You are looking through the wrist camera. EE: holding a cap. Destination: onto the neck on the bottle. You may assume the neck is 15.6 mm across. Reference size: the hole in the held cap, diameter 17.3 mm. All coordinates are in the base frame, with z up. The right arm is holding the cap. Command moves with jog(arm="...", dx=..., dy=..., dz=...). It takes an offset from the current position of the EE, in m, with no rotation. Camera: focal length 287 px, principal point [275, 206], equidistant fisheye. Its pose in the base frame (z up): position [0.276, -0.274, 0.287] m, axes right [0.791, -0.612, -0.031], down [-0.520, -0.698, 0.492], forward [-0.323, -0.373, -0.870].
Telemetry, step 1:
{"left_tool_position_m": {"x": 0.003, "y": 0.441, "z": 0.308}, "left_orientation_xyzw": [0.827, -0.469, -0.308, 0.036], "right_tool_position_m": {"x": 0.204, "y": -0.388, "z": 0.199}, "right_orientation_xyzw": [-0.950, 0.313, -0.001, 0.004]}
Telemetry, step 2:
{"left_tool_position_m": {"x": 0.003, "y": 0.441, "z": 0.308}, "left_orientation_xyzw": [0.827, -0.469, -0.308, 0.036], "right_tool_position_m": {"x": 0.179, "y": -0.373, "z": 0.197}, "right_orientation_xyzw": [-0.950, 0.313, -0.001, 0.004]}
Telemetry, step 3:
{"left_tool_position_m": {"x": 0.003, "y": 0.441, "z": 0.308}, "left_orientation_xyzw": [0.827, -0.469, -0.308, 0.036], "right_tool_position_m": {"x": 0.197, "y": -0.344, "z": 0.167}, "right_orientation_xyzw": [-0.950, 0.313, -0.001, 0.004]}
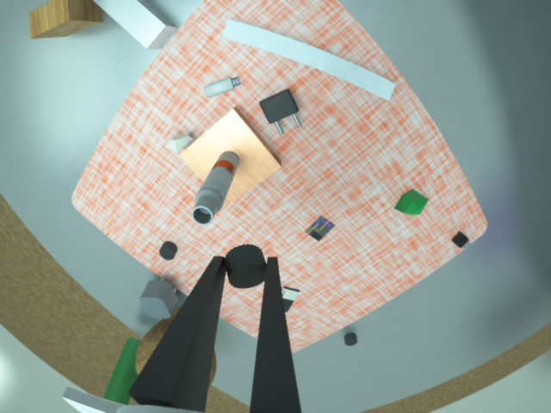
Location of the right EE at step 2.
{"x": 0.179, "y": -0.373, "z": 0.197}
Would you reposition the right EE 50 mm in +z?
jog(arm="right", dx=0.000, dy=0.000, dz=0.050)
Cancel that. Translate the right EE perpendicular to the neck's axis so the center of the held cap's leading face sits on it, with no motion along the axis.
jog(arm="right", dx=-0.025, dy=0.023, dz=0.000)
